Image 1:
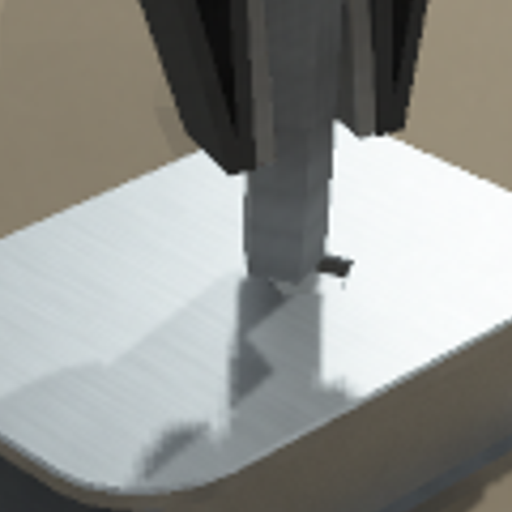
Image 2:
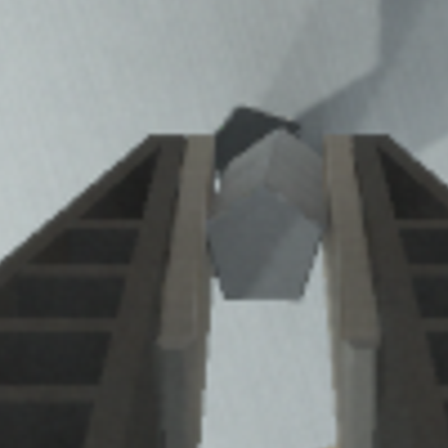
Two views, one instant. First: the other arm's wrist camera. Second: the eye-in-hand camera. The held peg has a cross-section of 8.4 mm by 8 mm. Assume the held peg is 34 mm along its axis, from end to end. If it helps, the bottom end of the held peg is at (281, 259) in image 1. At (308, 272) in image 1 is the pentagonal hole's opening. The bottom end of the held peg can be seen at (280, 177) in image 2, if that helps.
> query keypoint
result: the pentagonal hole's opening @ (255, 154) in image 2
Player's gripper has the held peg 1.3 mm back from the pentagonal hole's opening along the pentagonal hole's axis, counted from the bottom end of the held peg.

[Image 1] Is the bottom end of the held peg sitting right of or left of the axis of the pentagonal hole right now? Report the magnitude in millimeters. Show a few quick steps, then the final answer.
Tip at (281, 259), pentagonal hole at (308, 272)
Gap along the axis ≈ 1.3 mm
Pushed straight in, it lands at (282, 270)
Its miss has a component of 26.4 px left
Scale that way ≈ 10.25 px/mm
Offset = 26.4 / 10.25 = 2.6 mm
Final answer: 2.6 mm left

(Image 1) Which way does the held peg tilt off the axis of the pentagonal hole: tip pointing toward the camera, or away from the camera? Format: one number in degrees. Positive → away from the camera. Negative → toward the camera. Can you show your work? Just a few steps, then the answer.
If it were straight, the held peg would be seen about 60° from end-on
It's seen about 52° from end-on
Its rear end leans 60 - 52 = 8° toward the camera, so its tip points away from the camera
Final answer: 8

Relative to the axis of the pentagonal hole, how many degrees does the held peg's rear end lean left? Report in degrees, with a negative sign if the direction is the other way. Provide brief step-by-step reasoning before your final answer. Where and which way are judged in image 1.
Tip at (281, 259)
20 mm back along its center line: (291, 89)
If it were straight, that would be at (267, 73)
The difference has a component of 22.3 px right
At about 10.78 px/mm, that's 22.3 / 10.78 = 2.1 mm
Its rear end leans asin(2.1 / 20) = 6° that way, so its tip points left
Final answer: -6

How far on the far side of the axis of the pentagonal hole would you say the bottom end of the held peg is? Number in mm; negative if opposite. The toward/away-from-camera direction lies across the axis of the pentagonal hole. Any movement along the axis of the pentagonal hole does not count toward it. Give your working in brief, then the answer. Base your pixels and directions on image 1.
Image 1: tip at (281, 259), pentagonal hole at (308, 272)
Image 2: tip at (280, 177), pentagonal hole at (255, 154)
Let g be the gap along the axis, d the offset away from image 1's camera, and s the offset to the right in image 1
s ≈ -2.6 mm
In image 1 it looks 1.4 mm out along the axis: 0.87 g + 0.5 d = 1.4
In image 2 it looks 1.9 mm out along the axis: 0.3 g + 0.89 d - 0.34 s = 1.9
Solving: g = 1.2 mm, d = 0.7 mm
Final answer: 0.7

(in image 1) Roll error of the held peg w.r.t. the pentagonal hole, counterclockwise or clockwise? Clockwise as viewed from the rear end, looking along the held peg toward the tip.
Clockwise

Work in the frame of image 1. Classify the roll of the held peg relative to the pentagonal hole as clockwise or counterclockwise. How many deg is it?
16° clockwise
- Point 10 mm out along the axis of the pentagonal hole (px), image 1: (302, 181)
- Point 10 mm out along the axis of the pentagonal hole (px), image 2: (254, 192)
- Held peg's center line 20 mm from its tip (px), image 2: (270, 215)
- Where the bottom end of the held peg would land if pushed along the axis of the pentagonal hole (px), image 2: (280, 172)
